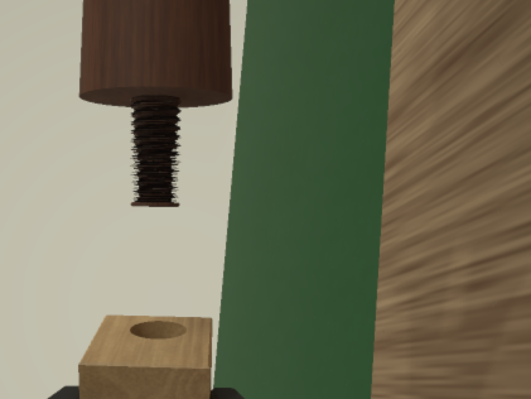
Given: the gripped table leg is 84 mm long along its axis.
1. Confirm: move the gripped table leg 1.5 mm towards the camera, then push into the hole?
No. Tilt the gripped table leg's rear end 7° towards the camera, pivoting on its tip. Then make that move, and guide it straight in.
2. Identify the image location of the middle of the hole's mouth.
[158, 329]
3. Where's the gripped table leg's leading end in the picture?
[155, 206]
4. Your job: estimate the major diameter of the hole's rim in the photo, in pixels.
57
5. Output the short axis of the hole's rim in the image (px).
18
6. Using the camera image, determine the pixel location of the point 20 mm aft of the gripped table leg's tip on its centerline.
[155, 100]
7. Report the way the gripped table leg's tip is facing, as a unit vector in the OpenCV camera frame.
[-0.01, 0.99, 0.16]
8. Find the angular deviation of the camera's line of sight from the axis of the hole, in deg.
72
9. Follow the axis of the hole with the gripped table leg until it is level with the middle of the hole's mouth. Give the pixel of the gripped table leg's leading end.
[155, 327]
